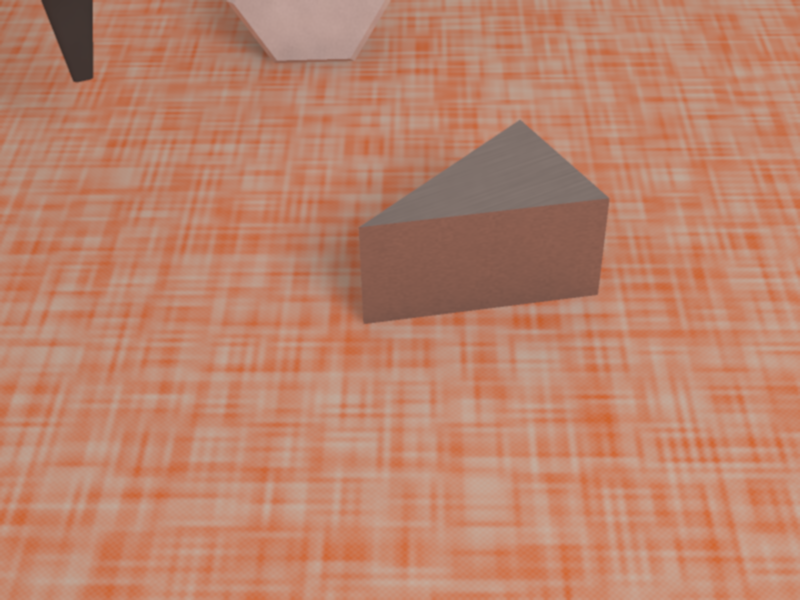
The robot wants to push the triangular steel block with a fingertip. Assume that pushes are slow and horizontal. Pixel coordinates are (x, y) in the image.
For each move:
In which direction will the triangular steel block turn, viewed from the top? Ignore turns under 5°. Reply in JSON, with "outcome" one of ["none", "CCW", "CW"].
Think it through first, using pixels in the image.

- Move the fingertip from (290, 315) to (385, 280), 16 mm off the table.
Center of mass: (495, 229)
The line of the push goes through the center of mass.
That leaves almost no lever to turn it.
Answer: {"outcome": "none"}
